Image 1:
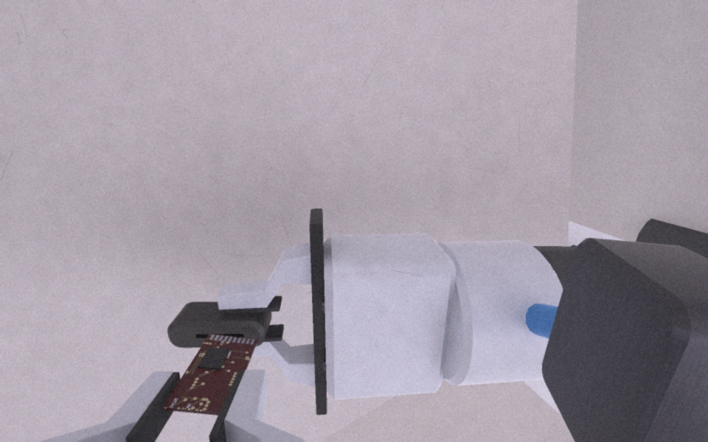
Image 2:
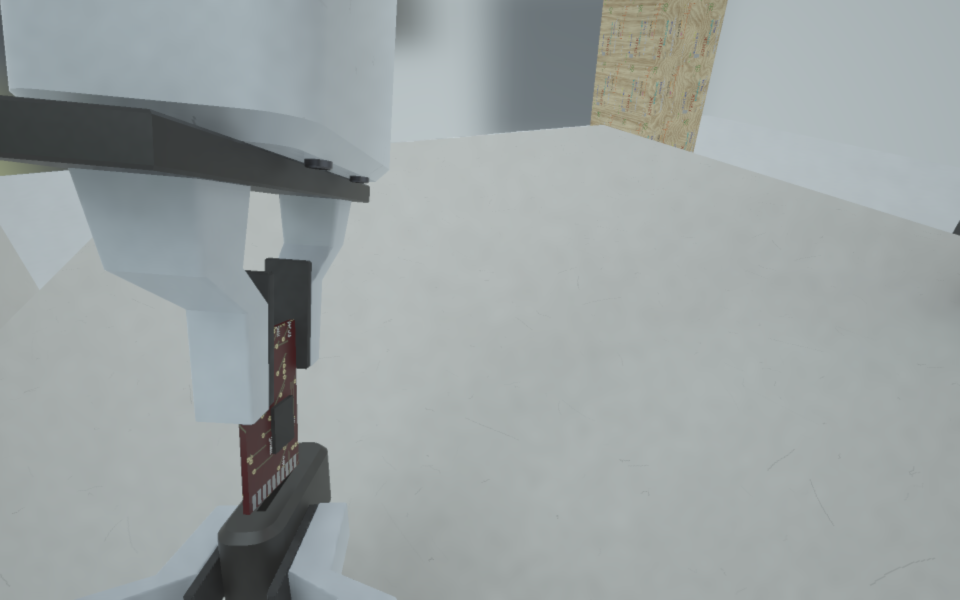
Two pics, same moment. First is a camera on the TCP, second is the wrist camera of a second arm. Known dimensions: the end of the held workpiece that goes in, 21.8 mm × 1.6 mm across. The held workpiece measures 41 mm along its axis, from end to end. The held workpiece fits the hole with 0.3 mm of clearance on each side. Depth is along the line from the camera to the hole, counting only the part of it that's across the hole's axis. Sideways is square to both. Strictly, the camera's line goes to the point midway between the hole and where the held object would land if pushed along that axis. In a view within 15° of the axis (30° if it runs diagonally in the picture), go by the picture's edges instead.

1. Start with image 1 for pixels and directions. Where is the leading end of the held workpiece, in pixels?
[233, 338]
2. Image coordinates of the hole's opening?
[219, 335]
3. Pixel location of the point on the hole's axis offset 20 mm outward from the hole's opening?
[202, 367]
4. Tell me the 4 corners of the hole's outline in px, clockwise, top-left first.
[195, 334], [243, 333], [244, 337], [196, 338]
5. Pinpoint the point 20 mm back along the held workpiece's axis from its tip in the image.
[217, 368]
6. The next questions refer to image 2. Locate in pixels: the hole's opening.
[279, 484]
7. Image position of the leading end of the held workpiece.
[273, 487]
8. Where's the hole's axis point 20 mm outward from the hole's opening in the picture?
[272, 415]
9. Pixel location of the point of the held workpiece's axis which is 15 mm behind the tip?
[271, 431]
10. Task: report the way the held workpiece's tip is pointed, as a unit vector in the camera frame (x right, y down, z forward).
[-0.05, 0.98, 0.18]
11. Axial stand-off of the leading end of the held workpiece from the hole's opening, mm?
4 mm
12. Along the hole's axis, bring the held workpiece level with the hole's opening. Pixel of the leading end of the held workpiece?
[275, 502]
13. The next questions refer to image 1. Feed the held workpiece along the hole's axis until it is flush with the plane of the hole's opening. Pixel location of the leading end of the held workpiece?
[236, 331]
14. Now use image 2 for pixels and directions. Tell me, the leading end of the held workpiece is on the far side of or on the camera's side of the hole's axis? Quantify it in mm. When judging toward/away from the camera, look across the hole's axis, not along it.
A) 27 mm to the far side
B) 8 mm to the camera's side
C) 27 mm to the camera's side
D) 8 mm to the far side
B
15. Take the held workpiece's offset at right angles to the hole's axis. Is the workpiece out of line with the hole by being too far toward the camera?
Yes
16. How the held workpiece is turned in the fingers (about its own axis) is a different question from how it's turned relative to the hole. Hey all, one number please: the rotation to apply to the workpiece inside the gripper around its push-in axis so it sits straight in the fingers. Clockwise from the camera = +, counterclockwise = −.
-9.0°
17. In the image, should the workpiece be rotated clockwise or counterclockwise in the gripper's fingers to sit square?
counterclockwise
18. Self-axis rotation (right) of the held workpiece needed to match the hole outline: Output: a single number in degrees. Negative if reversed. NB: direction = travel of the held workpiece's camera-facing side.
8.6
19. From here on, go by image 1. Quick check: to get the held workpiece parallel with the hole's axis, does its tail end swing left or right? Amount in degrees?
1.4° right
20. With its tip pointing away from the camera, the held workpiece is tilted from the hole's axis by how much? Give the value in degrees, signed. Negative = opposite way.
2.8
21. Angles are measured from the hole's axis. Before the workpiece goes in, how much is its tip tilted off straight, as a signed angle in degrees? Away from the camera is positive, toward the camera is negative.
+2.8°
